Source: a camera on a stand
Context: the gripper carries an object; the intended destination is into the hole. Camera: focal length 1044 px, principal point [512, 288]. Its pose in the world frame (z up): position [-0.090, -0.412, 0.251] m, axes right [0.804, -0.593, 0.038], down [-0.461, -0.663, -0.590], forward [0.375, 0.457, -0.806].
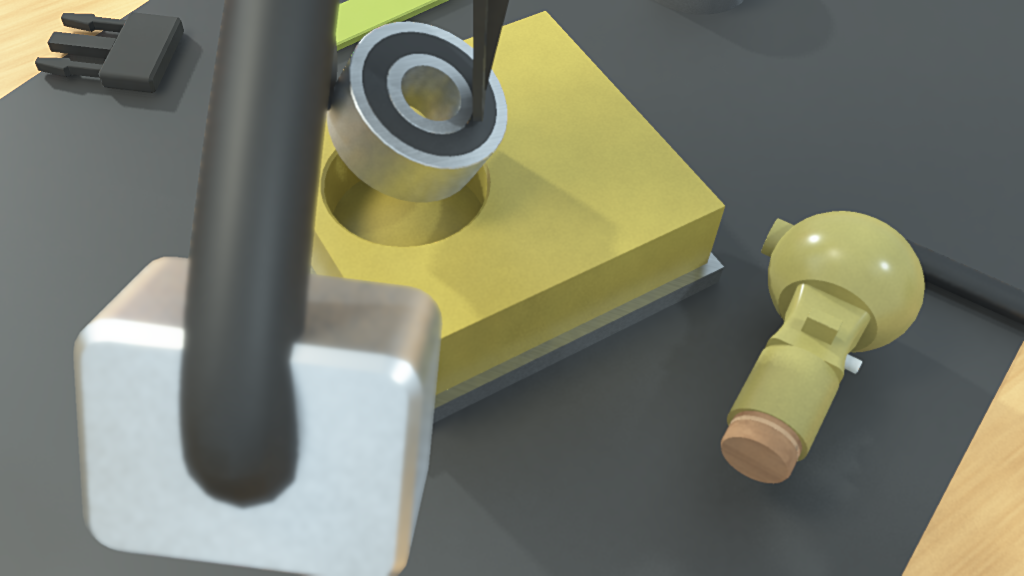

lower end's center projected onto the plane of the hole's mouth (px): [407, 161]
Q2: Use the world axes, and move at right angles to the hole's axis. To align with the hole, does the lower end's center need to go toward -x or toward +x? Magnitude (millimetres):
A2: 4.3 mm -x
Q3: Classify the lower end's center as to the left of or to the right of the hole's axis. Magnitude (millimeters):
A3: 0.7 mm right
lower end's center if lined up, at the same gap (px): [403, 150]
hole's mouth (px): [405, 181]
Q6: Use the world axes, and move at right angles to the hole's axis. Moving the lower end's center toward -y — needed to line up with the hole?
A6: yes
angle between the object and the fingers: 26 degrees
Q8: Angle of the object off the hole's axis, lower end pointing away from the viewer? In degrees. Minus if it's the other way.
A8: 12
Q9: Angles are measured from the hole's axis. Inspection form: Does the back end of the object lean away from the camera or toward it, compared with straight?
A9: The back end leans 12° toward the camera.
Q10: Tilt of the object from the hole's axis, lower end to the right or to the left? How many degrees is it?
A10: 23 degrees left
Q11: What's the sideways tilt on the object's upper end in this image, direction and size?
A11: Right, 23°
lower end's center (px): [405, 130]
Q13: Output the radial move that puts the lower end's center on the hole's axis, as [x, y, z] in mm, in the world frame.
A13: [-4.3, -6.2, 0.0]
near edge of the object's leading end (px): [402, 200]
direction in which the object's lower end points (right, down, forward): [-0.45, 0.40, 0.80]
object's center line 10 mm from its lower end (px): [418, 110]
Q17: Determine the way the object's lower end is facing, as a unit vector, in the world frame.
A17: [-0.24, 0.37, -0.90]
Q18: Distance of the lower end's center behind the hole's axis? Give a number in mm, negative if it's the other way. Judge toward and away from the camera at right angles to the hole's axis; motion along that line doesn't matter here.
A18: 7.5
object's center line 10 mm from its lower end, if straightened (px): [403, 103]
